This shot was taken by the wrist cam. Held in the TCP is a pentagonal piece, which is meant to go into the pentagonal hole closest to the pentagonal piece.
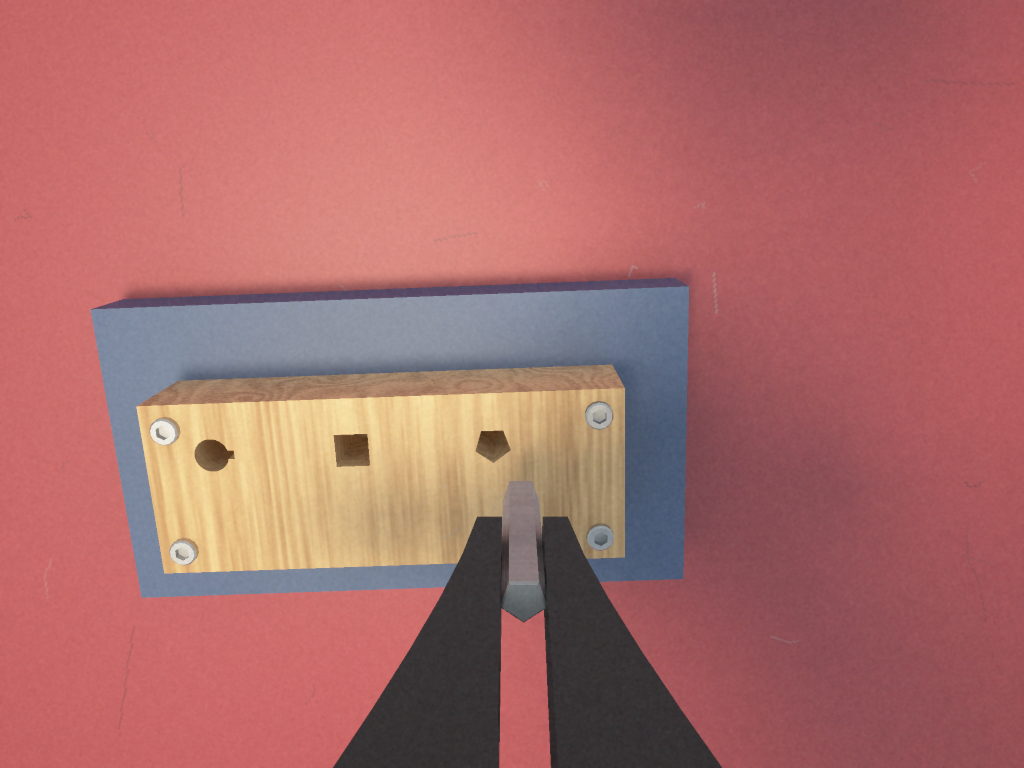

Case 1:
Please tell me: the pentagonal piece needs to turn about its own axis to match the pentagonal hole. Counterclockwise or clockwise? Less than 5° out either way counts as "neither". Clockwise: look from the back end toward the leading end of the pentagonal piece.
neither
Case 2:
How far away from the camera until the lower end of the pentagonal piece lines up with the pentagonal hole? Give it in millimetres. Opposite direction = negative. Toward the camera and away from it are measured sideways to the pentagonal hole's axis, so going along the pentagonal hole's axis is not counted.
-7
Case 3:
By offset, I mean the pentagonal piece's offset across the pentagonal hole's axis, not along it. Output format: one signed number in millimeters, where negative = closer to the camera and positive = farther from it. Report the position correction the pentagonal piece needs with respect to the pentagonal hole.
-7
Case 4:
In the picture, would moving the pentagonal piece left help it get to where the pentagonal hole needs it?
Yes
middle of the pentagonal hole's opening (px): (492, 445)
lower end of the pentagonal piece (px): (520, 494)
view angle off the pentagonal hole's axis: 19.3°
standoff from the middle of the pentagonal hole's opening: 10 mm
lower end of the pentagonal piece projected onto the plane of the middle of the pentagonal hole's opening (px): (520, 476)
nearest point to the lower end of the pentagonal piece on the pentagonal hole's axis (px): (491, 461)
